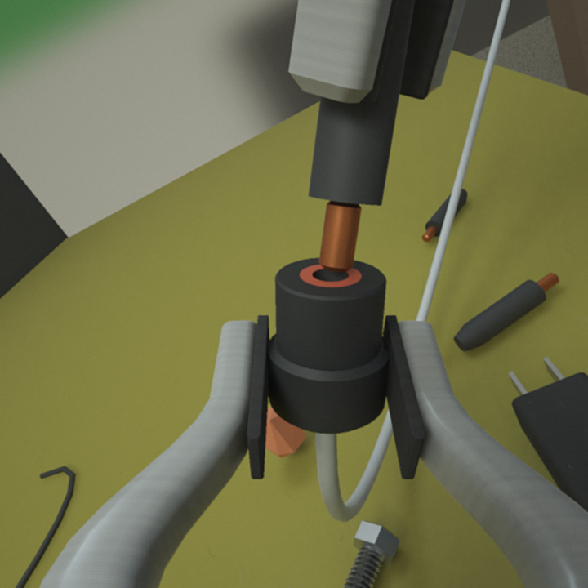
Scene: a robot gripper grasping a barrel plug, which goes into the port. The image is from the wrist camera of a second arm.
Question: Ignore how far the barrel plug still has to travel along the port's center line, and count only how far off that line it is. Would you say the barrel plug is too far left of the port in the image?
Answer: No
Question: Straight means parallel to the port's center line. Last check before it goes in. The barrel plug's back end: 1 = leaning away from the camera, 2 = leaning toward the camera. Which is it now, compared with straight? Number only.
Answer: 1
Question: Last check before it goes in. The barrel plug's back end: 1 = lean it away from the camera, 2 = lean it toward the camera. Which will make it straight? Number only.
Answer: 2
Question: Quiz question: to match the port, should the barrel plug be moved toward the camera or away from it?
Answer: Toward it
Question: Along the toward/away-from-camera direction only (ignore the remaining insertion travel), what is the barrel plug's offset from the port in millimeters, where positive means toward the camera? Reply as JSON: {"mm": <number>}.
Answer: {"mm": -1}
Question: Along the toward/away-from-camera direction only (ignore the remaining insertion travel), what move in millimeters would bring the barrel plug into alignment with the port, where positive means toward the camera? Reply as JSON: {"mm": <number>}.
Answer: {"mm": 1}
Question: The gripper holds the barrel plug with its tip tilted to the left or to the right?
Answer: The tip is tilted to the left.
